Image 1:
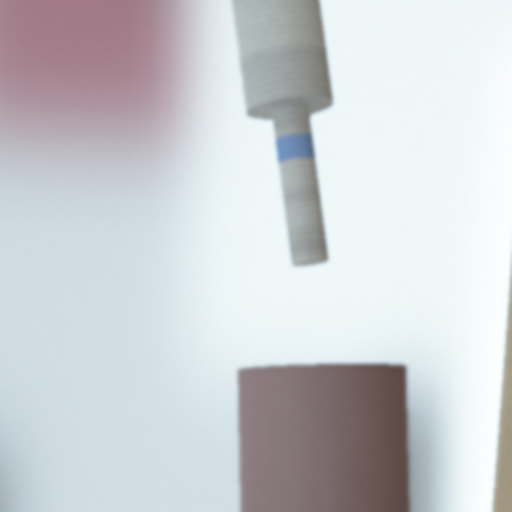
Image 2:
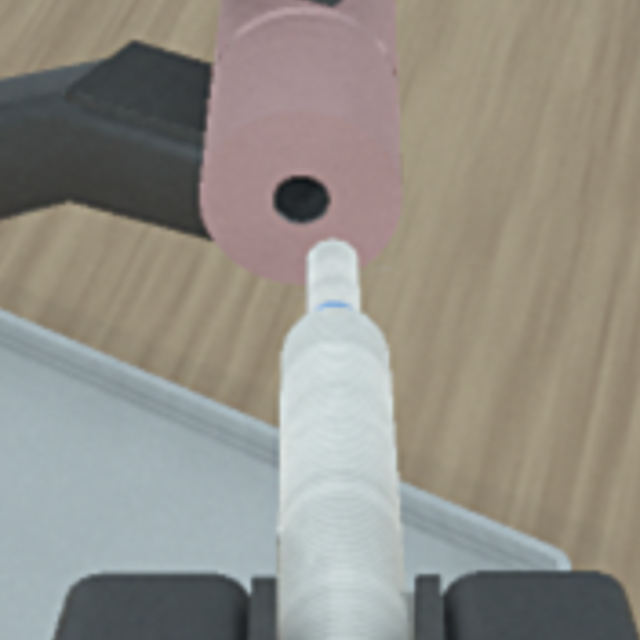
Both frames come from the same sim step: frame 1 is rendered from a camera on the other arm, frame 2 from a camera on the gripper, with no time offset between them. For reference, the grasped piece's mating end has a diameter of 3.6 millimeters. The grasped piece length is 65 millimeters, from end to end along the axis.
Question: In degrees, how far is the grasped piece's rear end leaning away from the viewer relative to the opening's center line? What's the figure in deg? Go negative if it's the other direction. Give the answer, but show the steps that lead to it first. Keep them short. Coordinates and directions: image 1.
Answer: Tip at (310, 263)
20 mm back along its center line: (281, 46)
If it were straight, that would be at (305, 43)
The difference has a component of 1.3 px away from the viewer
At about 3.49 px/mm, that's 1.3 / 3.49 = 0.4 mm
Its rear end leans asin(0.4 / 20) = 1° that way, so its tip points toward the viewer
Answer: 1

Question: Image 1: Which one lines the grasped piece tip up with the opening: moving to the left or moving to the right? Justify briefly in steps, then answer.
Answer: Tip at (310, 263), opening at (322, 367)
Gap along the axis ≈ 9.5 mm
Pushed straight in, it lands at (312, 368)
Its miss has a component of 9.2 px to the left
Scale that way ≈ 11.23 px/mm
Offset = 9.2 / 11.23 = 0.8 mm
Answer: right

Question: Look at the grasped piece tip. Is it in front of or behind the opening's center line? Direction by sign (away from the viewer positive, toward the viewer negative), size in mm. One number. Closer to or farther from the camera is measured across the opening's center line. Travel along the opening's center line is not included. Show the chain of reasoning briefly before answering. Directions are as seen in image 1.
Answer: Image 1: tip at (310, 263), opening at (322, 367)
Image 2: tip at (332, 261), opening at (301, 200)
Let g be the gap along the axis, d the offset away from image 1's camera, and s the offset to the right in image 1
s ≈ -0.8 mm
In image 1 it looks 9.4 mm out along the axis: 1.0 g - 0.05 d = 9.4
In image 2 it looks 2.3 mm across the axis (right is positive): 1.0 d + 0.03 s = 2.3
Solving: g = 9.5 mm, d = 2.3 mm
Answer: 2.3

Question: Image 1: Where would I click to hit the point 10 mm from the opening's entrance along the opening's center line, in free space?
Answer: (319, 254)

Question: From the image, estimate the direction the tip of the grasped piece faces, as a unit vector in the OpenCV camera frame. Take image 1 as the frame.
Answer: [0.13, 0.99, -0.04]

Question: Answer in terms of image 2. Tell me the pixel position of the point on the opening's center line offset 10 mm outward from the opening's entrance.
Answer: (298, 275)

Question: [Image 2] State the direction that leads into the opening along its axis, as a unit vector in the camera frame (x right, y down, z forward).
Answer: [-0.01, -0.59, 0.81]

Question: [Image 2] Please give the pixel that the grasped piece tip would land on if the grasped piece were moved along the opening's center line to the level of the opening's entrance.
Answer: (333, 190)

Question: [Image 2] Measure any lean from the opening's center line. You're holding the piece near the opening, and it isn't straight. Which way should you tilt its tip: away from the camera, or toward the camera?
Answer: toward

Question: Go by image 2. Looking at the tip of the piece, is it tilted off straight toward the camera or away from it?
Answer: Away
